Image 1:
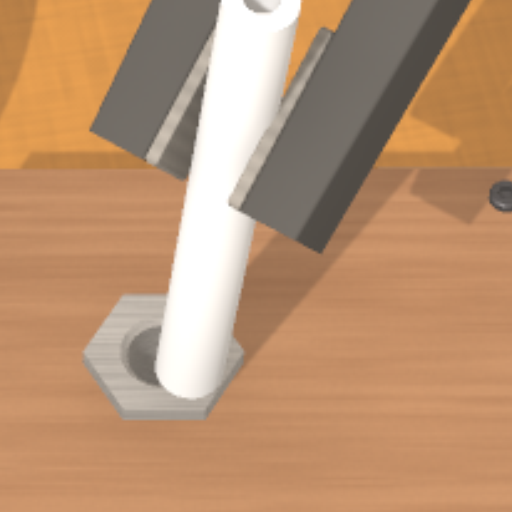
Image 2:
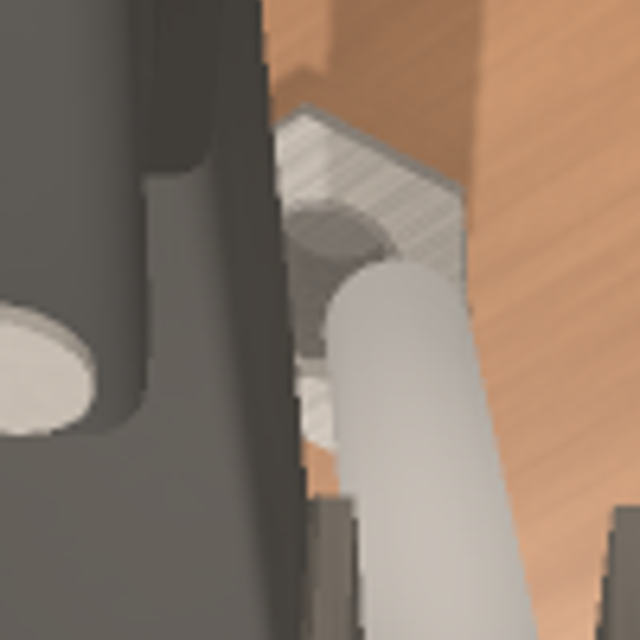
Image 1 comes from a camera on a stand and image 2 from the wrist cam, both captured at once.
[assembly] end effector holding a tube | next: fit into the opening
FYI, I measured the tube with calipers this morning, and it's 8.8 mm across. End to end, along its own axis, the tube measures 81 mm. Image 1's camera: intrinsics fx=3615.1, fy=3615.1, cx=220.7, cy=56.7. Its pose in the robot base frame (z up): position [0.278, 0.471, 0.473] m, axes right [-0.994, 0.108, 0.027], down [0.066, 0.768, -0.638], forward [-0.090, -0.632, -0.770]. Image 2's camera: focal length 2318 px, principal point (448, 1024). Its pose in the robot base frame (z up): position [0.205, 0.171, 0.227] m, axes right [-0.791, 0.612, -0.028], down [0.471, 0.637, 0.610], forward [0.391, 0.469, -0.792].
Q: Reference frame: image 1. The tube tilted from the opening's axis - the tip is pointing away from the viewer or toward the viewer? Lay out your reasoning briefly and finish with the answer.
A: Tip at (189, 368)
50 mm back along its center line: (231, 152)
If it were straight, that would be at (197, 126)
The difference has a component of 24.0 px toward the viewer
At about 6.67 px/mm, that's 24.0 / 6.67 = 3.6 mm
Its back end leans asin(3.6 / 50) = 4° that way, so its tip points away from the viewer
=> away
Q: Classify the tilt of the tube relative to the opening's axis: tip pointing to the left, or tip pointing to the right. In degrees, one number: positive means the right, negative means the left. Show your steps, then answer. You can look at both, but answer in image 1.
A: Tip at (189, 368)
50 mm back along its center line: (231, 152)
If it were straight, that would be at (197, 126)
The difference has a component of 34.3 px to the right
At about 8.5 px/mm, that's 34.3 / 8.5 = 4.0 mm
Its back end leans asin(4.0 / 50) = 5° that way, so its tip points to the left
=> -5
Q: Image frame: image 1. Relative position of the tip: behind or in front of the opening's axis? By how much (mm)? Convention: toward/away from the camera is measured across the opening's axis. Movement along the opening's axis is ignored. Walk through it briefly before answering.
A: Image 1: tip at (189, 368), opening at (163, 351)
Image 2: tip at (397, 330), opening at (317, 290)
Let g be the gap along the axis, d the offset away from image 1's camera, and s the offset to the right in image 1
s ≈ 3.4 mm
In image 1 it looks -2.1 mm out along the axis: 0.57 g + 0.82 d - 0.01 s = -2.1
In image 2 it looks 1.2 mm out along the axis: 0.35 g - 0.68 d - 0.65 s = 1.2
Solving: g = 2.1 mm, d = -4.0 mm
=> in front, 4.0 mm
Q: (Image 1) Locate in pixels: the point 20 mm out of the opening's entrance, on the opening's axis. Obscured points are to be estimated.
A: (166, 259)
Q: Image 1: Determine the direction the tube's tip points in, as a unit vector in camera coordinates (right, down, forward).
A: [-0.11, 0.58, 0.81]
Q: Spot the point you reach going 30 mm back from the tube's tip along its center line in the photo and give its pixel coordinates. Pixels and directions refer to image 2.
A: (433, 562)
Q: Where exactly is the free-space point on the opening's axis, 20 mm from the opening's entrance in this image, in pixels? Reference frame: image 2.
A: (291, 423)
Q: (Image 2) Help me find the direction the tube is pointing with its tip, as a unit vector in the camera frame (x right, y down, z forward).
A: [-0.08, -0.63, 0.78]
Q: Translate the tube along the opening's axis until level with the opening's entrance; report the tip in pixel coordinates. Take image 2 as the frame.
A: (398, 318)
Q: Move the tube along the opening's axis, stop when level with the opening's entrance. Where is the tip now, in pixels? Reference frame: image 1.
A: (189, 377)
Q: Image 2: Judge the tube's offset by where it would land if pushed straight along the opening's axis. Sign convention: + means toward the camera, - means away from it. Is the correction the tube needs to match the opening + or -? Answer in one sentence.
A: The correction is +.
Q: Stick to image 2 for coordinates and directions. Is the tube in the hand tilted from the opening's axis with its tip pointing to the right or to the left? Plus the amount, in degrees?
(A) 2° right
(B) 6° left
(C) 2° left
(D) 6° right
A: B
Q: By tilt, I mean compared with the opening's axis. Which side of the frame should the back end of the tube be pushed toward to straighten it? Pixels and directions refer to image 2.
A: Left
